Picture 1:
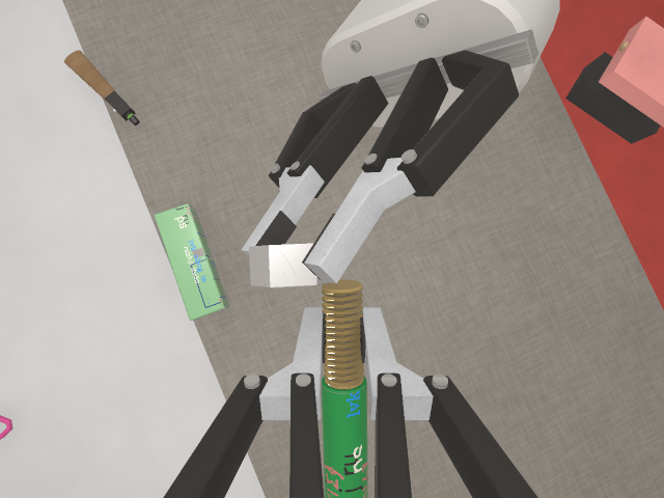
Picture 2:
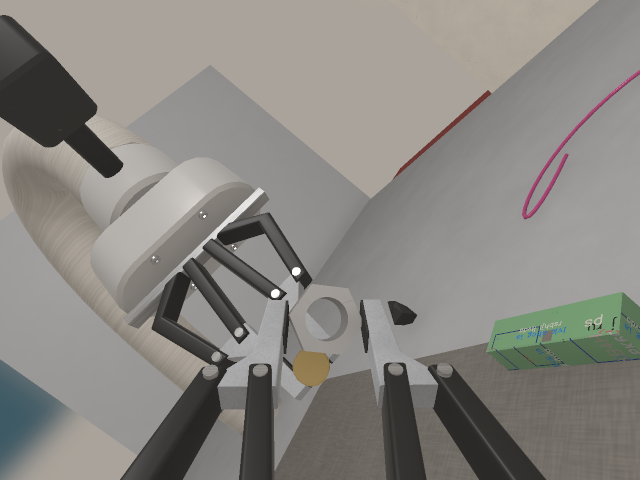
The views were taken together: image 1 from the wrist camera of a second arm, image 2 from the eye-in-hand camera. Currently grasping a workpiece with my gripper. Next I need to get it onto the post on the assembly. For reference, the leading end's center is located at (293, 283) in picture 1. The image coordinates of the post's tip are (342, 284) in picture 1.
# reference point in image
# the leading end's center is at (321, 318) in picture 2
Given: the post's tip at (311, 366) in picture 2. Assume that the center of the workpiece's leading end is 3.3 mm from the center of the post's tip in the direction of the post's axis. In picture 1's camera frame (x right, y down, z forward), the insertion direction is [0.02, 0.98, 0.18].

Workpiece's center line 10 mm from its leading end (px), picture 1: (292, 255)
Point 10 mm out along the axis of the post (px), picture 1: (341, 258)
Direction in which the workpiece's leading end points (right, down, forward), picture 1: [0.04, 1.00, 0.00]
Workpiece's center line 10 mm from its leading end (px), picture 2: (325, 318)
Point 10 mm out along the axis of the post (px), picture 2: (310, 366)
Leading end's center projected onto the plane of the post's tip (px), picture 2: (321, 319)
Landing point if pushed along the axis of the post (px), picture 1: (293, 292)

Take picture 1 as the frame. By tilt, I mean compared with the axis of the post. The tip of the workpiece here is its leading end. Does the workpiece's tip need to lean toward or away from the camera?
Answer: It needs to lean away from the camera.

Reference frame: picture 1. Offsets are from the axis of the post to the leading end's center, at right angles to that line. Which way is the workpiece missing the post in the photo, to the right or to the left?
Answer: It's missing it to the left.

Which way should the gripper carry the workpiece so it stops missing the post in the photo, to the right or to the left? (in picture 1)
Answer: It should carry it to the right.

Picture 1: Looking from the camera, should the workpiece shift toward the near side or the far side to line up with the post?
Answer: Far side

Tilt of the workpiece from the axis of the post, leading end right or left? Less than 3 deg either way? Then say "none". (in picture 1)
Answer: none

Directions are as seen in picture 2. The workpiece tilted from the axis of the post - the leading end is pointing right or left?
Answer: Left

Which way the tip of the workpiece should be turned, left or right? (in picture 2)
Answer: It should be turned to the right.
